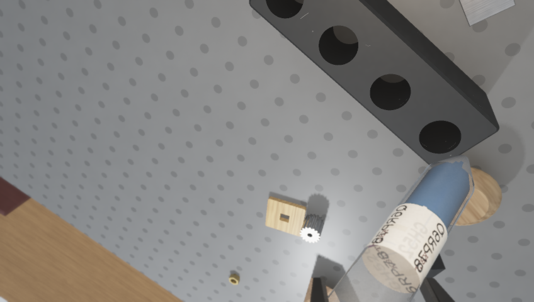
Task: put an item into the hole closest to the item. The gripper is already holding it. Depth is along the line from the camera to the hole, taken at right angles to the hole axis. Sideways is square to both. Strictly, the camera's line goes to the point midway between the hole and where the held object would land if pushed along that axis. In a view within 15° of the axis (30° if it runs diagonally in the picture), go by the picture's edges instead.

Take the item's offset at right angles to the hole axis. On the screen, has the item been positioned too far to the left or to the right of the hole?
It has been positioned too far to the right.
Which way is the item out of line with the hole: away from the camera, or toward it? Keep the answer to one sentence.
It is out of line toward the camera.
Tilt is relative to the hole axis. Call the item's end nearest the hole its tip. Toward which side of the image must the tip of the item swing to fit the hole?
Left
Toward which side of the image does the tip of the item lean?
Right
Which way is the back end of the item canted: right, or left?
It's canted left.
